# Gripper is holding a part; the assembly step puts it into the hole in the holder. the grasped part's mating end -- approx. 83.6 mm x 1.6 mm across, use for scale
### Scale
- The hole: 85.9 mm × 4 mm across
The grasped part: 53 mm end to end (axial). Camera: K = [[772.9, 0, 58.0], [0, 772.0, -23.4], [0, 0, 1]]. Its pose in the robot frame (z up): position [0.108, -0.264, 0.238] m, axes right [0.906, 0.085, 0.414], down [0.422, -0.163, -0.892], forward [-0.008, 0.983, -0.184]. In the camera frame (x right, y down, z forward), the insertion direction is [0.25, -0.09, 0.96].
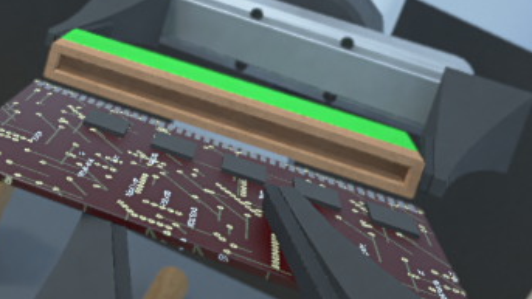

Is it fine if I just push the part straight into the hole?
Yes. It's lined up and straight, so push it straight in.
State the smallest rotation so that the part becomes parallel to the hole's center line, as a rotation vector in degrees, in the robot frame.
[0, 0, 0]
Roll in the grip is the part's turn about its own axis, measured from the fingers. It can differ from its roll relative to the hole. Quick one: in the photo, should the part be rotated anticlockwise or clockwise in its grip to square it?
It should be rotated anticlockwise in its grip.
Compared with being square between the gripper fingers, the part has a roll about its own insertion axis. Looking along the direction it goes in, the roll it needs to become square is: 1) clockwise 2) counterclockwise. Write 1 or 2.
2
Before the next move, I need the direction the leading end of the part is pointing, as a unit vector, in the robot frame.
[0.18, 0.98, 0.01]
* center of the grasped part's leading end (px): [216, 143]
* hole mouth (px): [223, 116]
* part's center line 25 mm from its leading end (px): [208, 184]
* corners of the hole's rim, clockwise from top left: [59, 55], [409, 168], [404, 184], [55, 69]
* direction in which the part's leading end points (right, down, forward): [0.25, -0.09, 0.96]
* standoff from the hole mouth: 22 mm
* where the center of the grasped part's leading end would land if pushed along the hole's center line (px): [221, 116]
